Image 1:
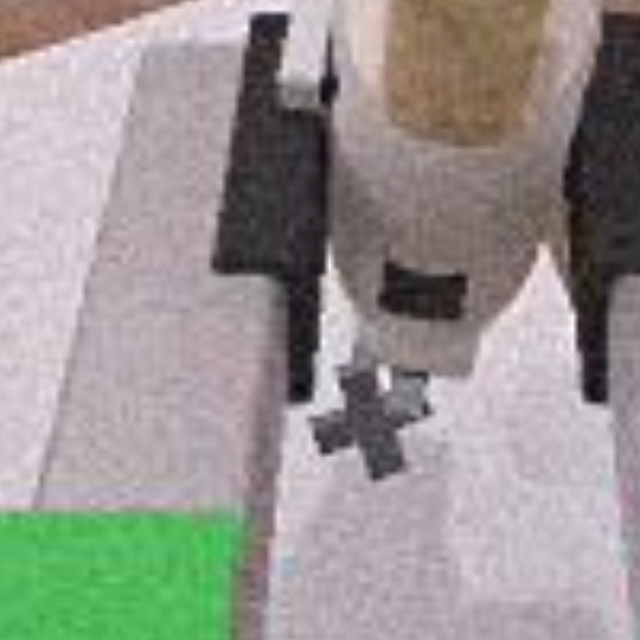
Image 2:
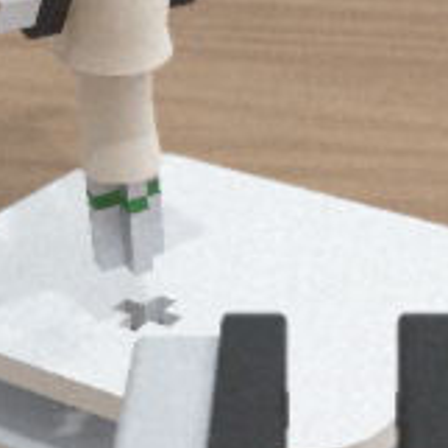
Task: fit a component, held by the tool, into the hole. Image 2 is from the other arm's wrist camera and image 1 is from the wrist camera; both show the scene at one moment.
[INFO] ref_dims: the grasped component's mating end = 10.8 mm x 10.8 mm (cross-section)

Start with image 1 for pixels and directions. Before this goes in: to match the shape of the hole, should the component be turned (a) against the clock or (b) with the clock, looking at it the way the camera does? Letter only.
a

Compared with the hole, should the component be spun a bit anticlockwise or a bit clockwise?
anticlockwise

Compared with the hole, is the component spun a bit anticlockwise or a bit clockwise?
clockwise

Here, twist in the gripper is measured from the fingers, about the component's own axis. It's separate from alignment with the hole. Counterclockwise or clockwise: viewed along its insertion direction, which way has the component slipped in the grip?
It has slipped clockwise in the grip.

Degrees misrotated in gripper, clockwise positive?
+8.4°

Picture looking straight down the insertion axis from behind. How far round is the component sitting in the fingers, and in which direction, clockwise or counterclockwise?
8.4° clockwise

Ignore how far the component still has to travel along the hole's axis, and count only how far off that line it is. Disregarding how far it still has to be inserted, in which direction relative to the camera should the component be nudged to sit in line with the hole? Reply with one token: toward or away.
toward

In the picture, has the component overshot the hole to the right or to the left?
It has overshot to the right.

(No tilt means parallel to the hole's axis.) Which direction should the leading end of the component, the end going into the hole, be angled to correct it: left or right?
right

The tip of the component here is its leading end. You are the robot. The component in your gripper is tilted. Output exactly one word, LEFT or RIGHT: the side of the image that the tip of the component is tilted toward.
LEFT

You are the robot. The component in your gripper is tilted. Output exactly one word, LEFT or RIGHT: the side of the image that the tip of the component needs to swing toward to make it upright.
RIGHT
